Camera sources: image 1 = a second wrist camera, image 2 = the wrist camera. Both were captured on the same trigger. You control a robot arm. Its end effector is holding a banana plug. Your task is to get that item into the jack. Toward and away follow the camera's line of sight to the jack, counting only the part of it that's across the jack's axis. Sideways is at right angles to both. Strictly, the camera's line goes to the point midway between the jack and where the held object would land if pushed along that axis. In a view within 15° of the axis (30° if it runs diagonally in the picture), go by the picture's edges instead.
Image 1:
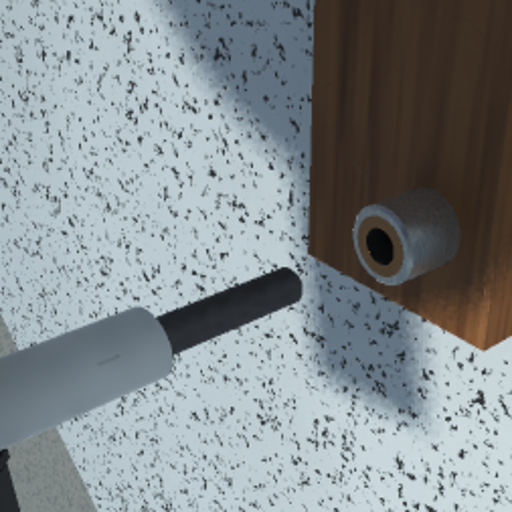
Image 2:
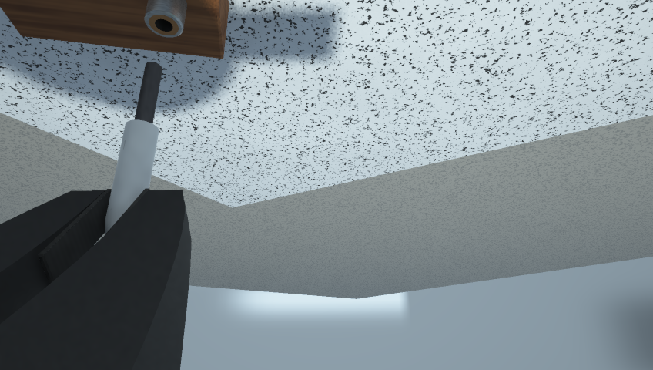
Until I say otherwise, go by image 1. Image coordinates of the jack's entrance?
(380, 246)
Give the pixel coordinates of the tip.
(293, 283)
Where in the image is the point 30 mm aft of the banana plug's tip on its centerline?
(31, 390)
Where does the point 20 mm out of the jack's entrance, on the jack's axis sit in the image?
(243, 302)
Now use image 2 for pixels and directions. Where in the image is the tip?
(154, 65)
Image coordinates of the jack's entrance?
(163, 25)
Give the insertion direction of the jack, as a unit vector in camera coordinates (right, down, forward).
[-0.01, -0.93, 0.38]
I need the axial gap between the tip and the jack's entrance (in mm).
14 mm
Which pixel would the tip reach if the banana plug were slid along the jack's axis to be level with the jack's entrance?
(162, 23)
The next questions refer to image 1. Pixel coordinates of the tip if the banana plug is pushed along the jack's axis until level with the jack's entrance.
(384, 246)
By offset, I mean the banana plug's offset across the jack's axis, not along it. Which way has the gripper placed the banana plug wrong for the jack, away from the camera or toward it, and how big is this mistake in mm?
Toward the camera, 1 mm.
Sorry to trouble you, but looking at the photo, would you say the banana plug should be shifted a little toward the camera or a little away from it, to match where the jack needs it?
away
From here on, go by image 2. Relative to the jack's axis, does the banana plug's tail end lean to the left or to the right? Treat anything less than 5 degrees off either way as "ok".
ok
